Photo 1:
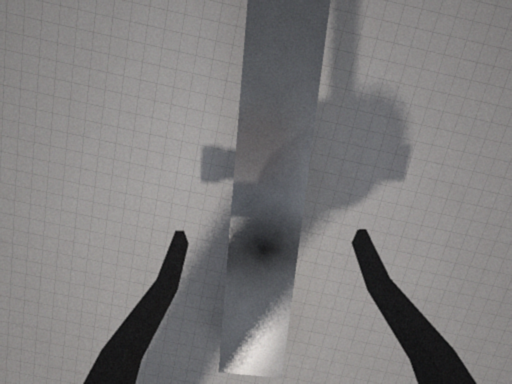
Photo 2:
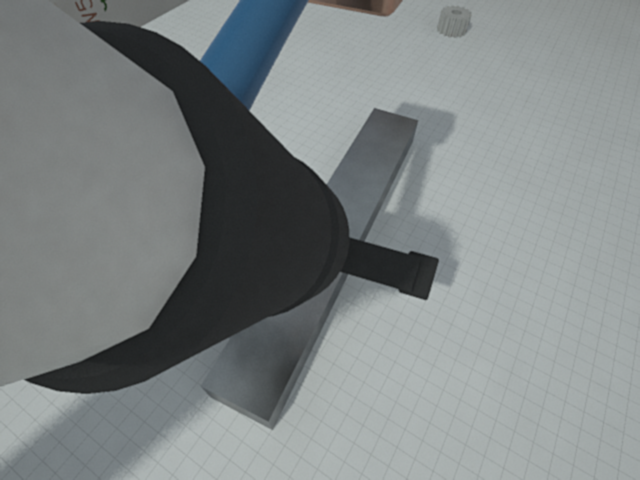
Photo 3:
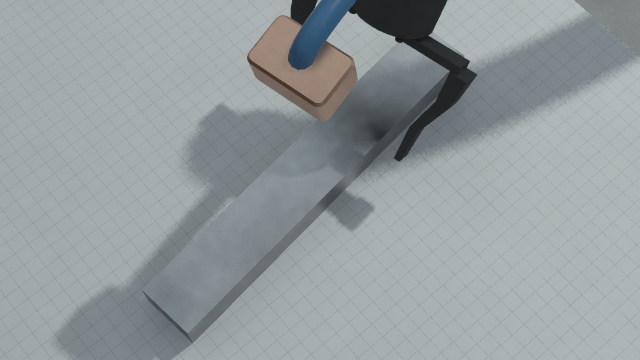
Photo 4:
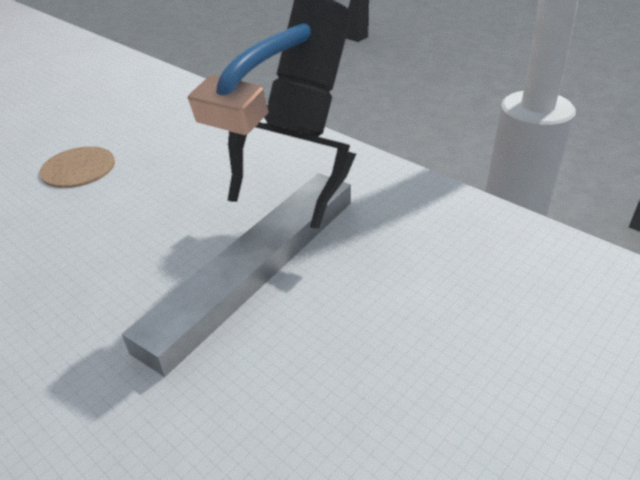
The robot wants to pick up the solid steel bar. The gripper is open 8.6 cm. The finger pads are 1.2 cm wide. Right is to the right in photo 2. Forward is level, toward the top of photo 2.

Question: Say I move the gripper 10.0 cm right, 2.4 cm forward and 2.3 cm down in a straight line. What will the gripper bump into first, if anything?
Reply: The solid steel bar
